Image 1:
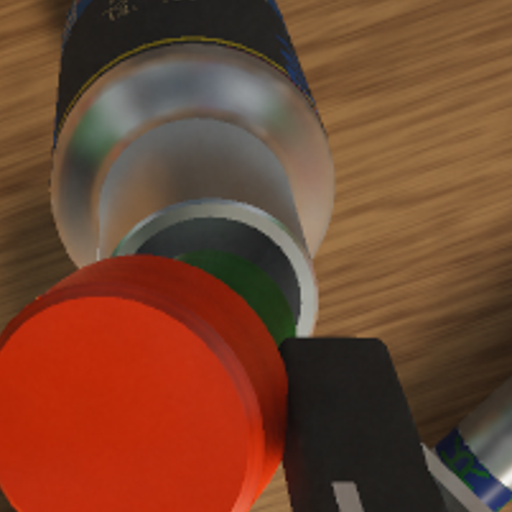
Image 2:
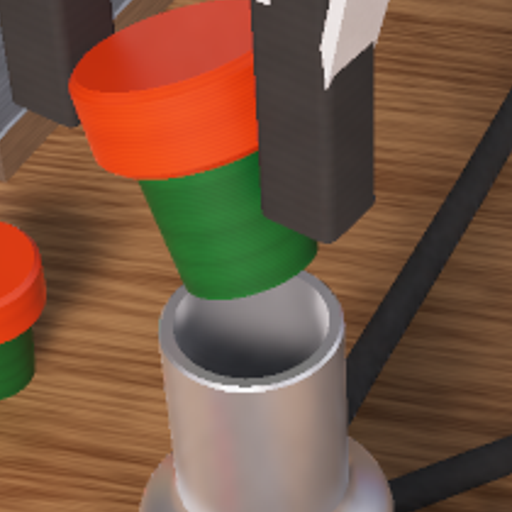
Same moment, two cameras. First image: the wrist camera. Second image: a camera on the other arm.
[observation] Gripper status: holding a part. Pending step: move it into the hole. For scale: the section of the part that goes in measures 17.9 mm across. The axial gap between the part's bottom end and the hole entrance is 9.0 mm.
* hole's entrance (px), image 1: [208, 304]
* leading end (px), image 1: [214, 332]
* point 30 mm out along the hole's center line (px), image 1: [227, 438]
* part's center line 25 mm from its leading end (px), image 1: [124, 421]
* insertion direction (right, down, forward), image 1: [-0.02, -0.32, 0.95]
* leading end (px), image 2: [251, 262]
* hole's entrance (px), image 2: [251, 321]
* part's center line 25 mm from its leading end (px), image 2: [183, 67]
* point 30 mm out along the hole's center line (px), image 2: [235, 124]
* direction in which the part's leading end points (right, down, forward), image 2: [0.24, 0.84, 0.49]
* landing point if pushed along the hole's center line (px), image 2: [255, 317]
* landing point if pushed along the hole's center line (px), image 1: [209, 297]

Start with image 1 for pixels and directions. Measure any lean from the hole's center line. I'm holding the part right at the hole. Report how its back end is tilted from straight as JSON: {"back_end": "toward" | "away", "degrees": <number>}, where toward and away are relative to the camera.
{"back_end": "toward", "degrees": 8}

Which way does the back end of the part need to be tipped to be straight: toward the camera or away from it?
The back end needs to be tipped away from the camera.

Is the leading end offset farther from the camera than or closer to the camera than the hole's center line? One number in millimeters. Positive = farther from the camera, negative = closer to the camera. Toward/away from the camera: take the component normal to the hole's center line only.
-0.8

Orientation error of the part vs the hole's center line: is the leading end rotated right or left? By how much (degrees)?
right, 20°

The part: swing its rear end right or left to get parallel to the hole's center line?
right
